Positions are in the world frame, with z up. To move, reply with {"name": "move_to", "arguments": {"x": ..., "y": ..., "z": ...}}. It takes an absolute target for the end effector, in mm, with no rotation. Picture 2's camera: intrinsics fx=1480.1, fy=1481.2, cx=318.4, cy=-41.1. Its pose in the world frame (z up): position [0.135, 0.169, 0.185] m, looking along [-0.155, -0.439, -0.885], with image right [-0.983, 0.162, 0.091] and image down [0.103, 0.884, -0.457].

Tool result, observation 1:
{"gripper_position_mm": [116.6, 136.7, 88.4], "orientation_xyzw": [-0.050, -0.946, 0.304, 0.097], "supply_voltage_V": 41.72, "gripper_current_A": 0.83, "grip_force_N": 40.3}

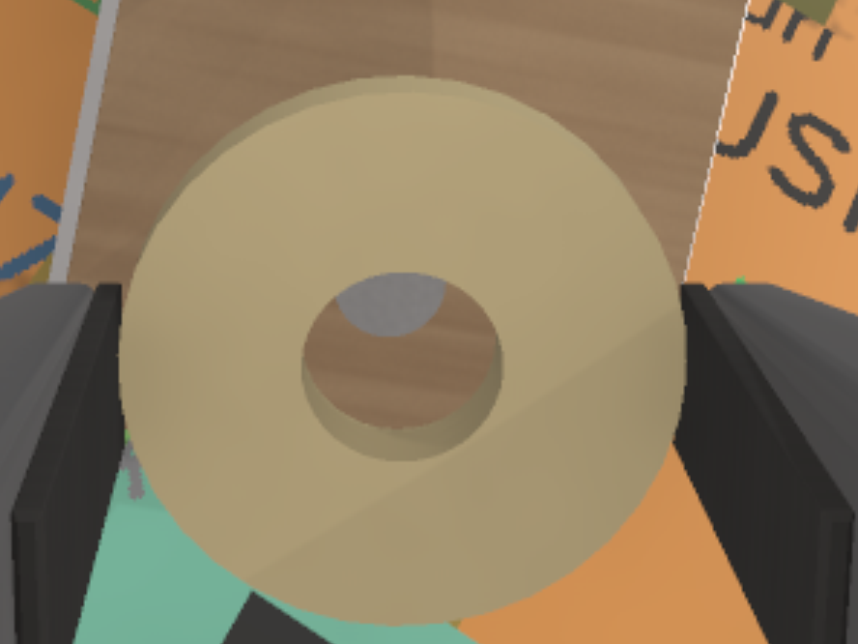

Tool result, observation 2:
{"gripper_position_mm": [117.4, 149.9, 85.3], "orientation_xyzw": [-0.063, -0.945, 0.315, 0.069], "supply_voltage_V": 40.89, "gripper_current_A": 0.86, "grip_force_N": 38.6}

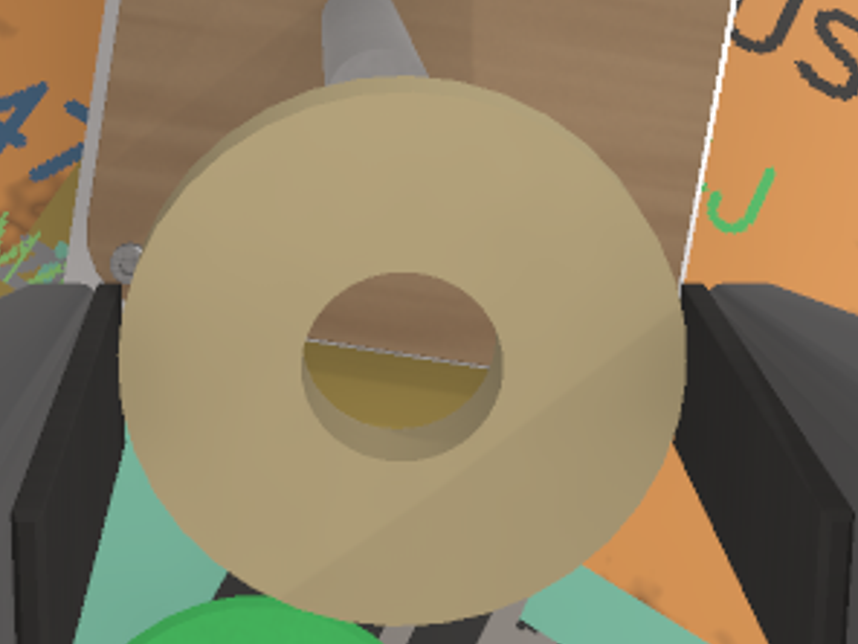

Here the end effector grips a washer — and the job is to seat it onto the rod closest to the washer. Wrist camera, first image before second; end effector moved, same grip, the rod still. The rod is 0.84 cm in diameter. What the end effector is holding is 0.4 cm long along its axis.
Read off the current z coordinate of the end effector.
85.3 mm

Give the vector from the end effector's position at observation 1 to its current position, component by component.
[0.8, 13.2, -3.1]
